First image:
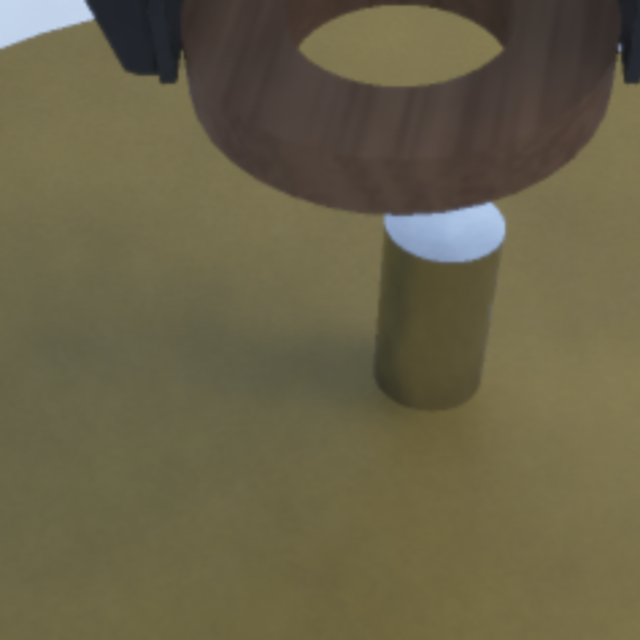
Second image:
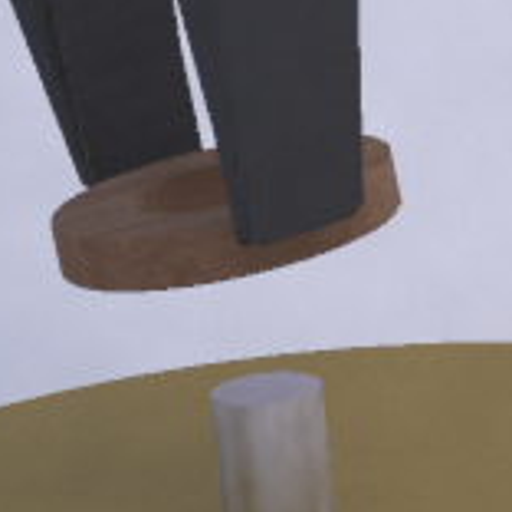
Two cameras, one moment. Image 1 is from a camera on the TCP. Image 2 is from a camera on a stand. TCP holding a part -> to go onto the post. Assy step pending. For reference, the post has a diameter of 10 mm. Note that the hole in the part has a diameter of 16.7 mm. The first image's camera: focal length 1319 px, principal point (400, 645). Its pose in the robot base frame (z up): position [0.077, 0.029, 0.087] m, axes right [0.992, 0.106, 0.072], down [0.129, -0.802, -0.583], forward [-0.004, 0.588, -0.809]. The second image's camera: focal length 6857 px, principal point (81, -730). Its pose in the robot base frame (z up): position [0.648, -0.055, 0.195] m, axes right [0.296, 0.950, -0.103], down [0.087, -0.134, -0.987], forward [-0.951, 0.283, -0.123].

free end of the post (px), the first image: (445, 223)
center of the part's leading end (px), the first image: (400, 73)
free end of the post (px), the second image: (266, 388)
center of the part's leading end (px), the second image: (231, 238)
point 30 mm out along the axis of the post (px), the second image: (232, 61)
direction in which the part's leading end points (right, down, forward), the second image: [0.21, 0.97, 0.09]
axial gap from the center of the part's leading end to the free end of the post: 12.9 mm
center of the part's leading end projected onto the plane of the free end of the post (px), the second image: (246, 377)
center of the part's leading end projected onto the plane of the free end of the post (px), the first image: (389, 218)
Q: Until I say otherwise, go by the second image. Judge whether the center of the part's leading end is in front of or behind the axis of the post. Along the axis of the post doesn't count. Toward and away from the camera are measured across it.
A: behind
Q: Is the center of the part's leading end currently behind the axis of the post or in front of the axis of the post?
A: behind
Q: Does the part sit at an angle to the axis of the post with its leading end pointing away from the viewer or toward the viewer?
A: toward
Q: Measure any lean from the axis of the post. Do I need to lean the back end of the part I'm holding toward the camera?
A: Yes.
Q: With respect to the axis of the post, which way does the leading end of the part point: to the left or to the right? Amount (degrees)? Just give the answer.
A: 6° right
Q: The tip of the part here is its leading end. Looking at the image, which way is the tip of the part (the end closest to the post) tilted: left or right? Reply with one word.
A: right
